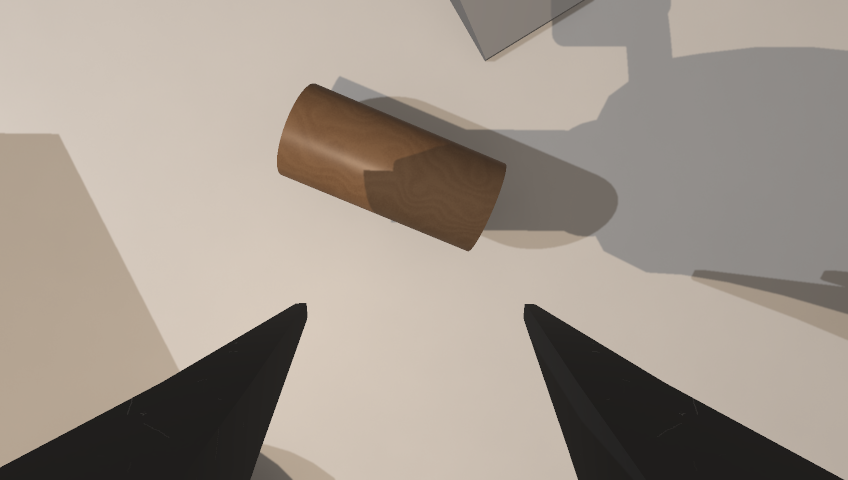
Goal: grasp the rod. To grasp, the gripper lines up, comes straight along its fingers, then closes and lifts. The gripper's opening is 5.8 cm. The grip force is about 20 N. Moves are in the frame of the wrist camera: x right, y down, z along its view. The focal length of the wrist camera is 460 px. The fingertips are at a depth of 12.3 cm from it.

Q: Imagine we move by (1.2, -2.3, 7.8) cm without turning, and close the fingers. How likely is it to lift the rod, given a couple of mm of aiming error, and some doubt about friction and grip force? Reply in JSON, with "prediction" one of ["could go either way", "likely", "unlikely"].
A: {"prediction": "unlikely"}

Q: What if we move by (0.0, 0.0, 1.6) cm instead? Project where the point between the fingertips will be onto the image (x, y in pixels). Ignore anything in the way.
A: (416, 302)

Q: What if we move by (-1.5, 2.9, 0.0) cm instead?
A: (360, 419)

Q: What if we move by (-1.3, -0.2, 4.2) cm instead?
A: (381, 287)

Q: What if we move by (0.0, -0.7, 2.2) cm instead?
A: (417, 277)
